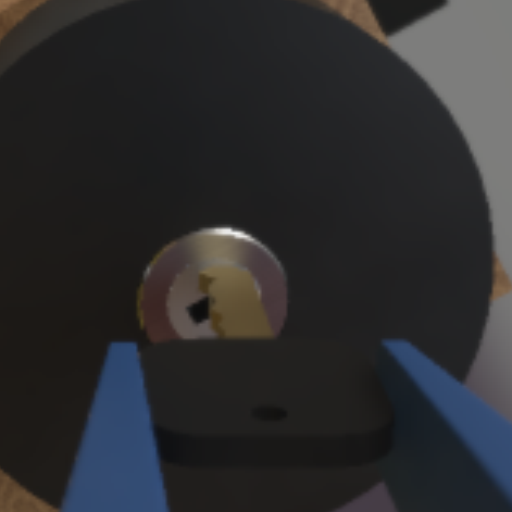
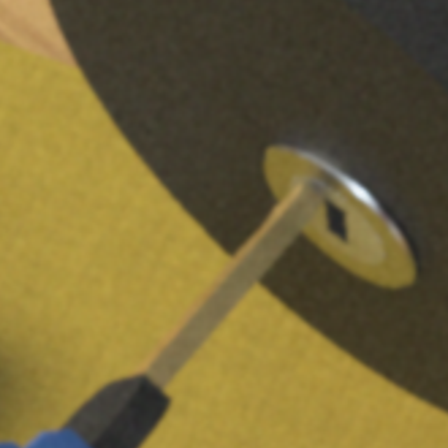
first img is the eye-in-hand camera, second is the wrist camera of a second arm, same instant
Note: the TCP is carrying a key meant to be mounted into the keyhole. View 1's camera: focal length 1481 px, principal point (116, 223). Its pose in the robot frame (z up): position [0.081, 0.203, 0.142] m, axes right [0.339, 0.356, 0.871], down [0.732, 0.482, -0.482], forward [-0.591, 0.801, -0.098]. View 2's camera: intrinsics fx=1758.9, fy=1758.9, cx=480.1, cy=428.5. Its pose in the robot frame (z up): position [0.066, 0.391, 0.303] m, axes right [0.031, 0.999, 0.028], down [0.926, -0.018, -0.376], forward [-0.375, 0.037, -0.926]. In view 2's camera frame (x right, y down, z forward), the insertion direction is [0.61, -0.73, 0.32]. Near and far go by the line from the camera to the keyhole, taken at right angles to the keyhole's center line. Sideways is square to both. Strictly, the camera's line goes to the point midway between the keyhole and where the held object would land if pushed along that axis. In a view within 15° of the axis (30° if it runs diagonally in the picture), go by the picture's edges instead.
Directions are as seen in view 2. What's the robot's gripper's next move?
Turn the key 30° counterclockwise, as seen from its rear end. Shift the key 4.2 mm right and 1.4 mm to the far side. Then push it straight in.

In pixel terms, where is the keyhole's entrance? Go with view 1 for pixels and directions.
(214, 303)

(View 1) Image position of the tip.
(221, 274)

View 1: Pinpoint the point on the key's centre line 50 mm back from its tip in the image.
(266, 423)

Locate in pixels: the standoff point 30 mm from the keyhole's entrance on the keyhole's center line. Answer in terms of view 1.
(239, 380)

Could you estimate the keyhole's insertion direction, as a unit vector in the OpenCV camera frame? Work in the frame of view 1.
[-0.04, -0.26, 0.96]

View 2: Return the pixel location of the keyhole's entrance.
(336, 220)

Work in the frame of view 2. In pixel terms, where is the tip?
(310, 192)

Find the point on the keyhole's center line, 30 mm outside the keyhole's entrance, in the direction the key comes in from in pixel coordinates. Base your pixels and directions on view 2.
(159, 414)

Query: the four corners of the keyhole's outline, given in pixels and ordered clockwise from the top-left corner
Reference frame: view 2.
(324, 196), (345, 211), (348, 244), (327, 230)

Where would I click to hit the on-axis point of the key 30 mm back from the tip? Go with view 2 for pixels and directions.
(135, 393)

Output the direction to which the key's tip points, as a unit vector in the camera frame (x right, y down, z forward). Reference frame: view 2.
[0.59, -0.75, 0.30]

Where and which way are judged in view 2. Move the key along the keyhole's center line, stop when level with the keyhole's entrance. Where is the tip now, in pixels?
(311, 191)

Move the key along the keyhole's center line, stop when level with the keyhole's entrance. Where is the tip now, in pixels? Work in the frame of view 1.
(221, 274)
